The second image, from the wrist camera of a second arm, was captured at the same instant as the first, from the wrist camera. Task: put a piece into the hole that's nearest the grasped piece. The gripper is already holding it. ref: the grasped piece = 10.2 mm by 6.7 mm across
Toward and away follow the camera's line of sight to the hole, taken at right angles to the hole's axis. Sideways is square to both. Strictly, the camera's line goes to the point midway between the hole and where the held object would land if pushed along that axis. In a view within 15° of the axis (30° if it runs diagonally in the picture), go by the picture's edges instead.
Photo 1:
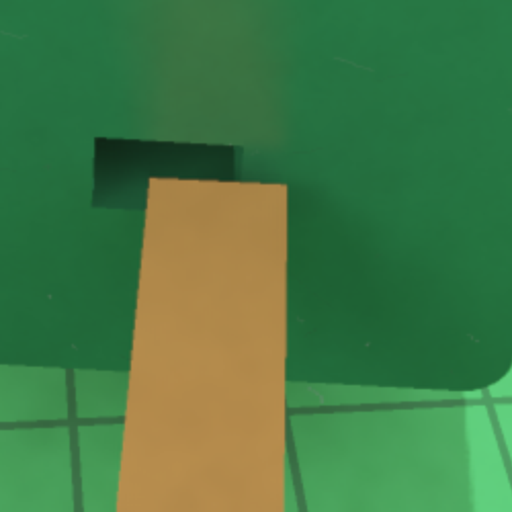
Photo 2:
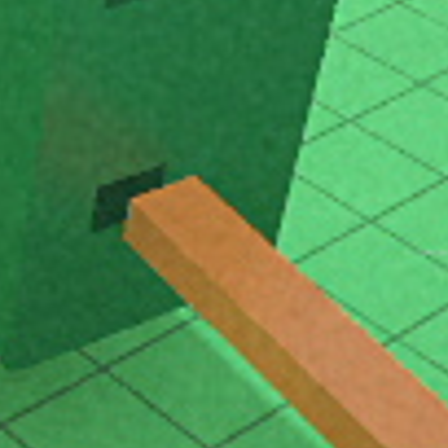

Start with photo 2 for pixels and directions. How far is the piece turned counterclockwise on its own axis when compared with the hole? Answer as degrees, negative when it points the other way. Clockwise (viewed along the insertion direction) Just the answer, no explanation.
4
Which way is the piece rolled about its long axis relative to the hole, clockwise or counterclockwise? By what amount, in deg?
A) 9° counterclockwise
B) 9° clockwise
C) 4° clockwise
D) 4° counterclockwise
D
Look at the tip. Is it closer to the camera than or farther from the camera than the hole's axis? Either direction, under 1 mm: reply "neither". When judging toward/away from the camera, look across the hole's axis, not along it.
farther
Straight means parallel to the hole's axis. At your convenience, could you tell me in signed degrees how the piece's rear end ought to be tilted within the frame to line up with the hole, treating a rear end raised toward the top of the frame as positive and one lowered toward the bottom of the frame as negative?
+3°
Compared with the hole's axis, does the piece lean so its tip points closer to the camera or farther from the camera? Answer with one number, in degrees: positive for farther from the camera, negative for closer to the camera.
0
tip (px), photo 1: x=217, y=211
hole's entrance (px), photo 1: x=166, y=177
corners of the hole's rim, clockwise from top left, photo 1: x=94, y=136, x=244, y=146, x=235, y=216, x=91, y=207
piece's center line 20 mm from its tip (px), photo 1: x=204, y=444
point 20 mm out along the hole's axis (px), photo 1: x=159, y=398
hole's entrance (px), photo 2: x=127, y=199
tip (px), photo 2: x=158, y=207
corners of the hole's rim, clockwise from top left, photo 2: x=97, y=187, x=166, y=163, x=156, y=210, x=89, y=235
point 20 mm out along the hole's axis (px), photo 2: x=233, y=288
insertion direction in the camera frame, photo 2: [-0.49, -0.52, 0.70]
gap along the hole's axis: 1.7 mm
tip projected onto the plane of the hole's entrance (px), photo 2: x=150, y=200
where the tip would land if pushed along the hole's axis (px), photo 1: x=217, y=194
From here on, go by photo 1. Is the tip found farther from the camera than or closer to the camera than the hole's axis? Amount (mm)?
farther, 1.8 mm
